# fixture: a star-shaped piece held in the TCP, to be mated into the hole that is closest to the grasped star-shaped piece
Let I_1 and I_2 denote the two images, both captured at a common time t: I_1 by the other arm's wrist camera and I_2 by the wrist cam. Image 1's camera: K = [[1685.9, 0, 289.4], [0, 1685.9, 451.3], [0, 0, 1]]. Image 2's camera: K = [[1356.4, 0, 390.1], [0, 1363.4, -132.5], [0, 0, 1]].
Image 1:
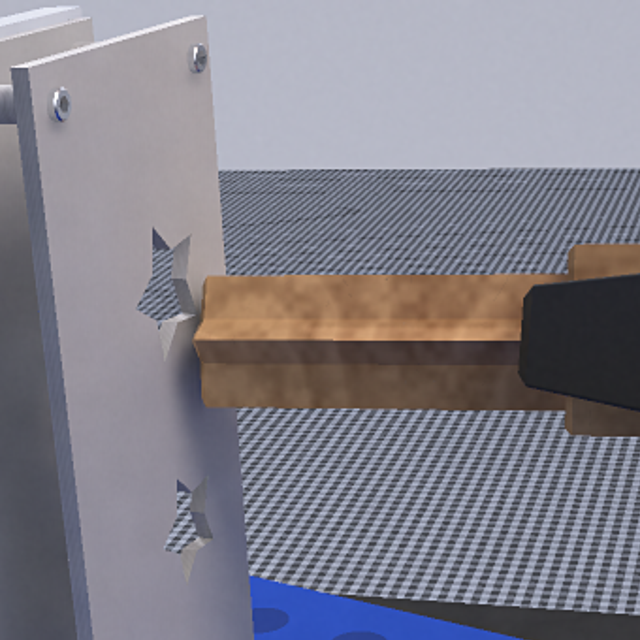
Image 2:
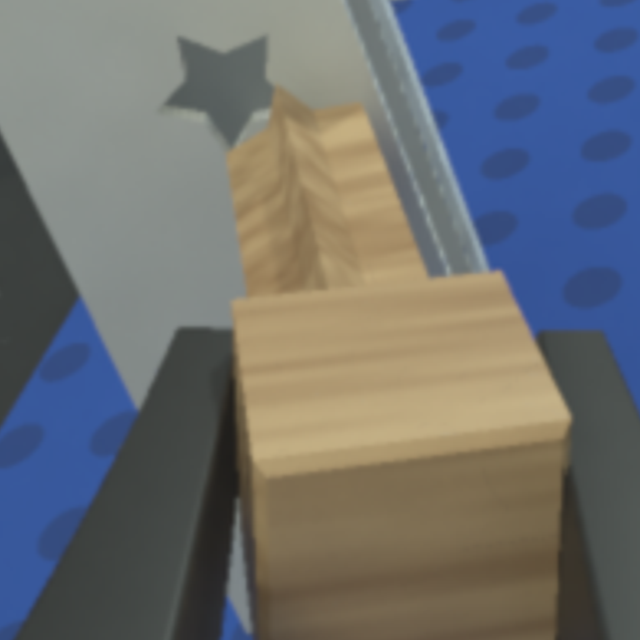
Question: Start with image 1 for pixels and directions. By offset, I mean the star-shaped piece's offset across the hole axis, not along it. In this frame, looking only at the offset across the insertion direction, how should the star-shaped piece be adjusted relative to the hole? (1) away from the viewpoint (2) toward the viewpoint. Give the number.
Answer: 2

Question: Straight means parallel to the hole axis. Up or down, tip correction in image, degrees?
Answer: Up 3°

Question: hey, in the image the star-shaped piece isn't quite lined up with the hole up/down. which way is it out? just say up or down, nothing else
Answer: down

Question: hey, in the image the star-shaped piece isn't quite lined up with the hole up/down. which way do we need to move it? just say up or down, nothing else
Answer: up

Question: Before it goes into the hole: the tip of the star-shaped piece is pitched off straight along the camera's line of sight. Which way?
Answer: Toward the lens

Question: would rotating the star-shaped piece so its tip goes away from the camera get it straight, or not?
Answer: yes
